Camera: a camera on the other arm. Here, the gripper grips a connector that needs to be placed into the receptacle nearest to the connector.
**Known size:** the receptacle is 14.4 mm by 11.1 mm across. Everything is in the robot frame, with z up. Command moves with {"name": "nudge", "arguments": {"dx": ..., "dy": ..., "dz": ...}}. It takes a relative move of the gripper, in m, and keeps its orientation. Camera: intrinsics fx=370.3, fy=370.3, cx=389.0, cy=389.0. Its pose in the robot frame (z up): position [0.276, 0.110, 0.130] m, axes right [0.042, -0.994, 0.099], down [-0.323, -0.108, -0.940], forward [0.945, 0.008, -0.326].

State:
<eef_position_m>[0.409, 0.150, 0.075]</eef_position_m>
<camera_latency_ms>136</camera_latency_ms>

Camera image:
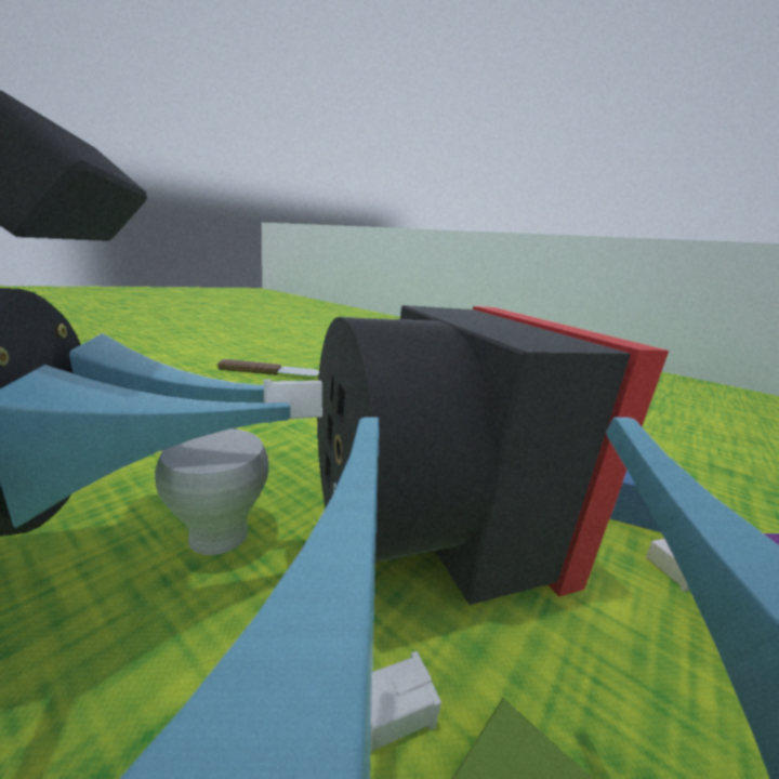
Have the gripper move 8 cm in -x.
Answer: {"name": "nudge", "arguments": {"dx": -0.080, "dy": 0.000, "dz": 0.000}}
